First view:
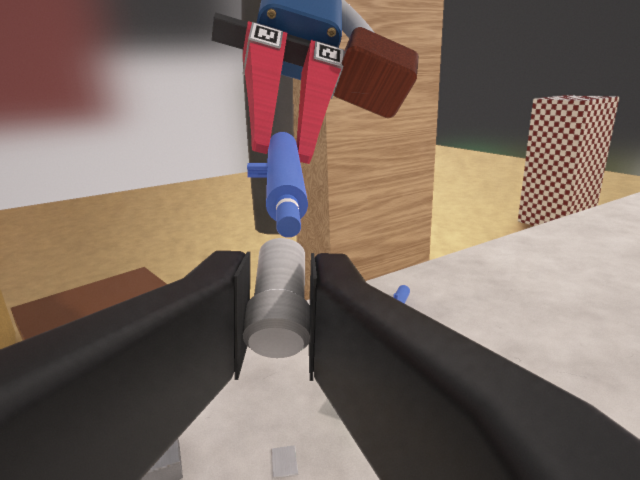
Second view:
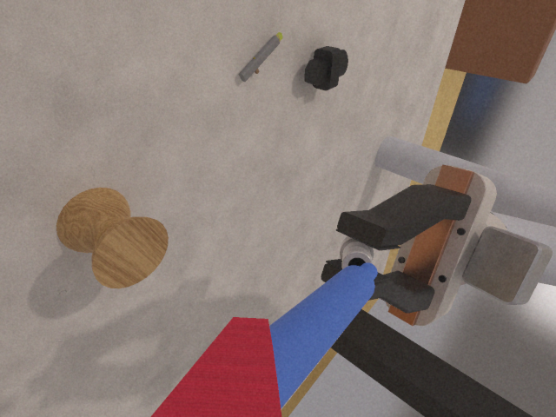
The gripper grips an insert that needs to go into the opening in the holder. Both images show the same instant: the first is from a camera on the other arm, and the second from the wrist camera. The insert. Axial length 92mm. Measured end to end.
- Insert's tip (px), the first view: x=288, y=227
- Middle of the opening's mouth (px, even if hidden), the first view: x=282, y=253
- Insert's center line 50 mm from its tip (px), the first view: x=284, y=173
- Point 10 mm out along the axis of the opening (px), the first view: x=283, y=229
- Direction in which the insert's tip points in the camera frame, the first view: [0.10, 0.45, -0.89]
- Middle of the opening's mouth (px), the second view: x=357, y=266
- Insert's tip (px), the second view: x=368, y=271
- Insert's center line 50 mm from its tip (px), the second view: x=319, y=319
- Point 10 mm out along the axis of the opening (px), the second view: x=357, y=274
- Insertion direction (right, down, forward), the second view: [0.21, -0.14, 0.97]
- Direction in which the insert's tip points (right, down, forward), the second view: [0.50, -0.11, 0.86]
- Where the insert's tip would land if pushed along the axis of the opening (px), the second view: x=367, y=266
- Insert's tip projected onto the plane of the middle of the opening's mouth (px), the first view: x=287, y=243
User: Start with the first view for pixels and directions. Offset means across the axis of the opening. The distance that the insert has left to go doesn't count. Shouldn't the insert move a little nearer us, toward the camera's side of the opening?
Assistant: No
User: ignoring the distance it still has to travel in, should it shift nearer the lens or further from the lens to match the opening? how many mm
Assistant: further from the lens, 4.1 mm
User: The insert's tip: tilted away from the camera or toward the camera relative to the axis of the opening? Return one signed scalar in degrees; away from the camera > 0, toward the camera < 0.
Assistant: -18
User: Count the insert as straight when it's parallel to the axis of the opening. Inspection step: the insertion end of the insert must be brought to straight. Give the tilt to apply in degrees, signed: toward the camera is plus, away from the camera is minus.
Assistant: -18°
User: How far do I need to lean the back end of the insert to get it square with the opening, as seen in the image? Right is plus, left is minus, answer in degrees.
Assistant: 3°
